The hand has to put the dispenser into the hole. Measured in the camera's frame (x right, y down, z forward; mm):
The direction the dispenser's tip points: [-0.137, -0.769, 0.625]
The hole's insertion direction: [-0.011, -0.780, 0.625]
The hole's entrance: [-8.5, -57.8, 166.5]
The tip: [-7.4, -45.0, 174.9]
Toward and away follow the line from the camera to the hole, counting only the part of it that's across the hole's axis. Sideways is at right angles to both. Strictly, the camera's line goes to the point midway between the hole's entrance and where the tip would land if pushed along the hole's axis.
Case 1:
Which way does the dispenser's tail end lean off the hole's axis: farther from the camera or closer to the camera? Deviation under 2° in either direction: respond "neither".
neither
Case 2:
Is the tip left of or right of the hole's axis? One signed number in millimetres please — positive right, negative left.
+1.9
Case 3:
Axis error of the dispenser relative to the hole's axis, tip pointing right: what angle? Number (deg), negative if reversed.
-7
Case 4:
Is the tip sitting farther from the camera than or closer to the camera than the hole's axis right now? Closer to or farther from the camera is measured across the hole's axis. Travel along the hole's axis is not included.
Farther
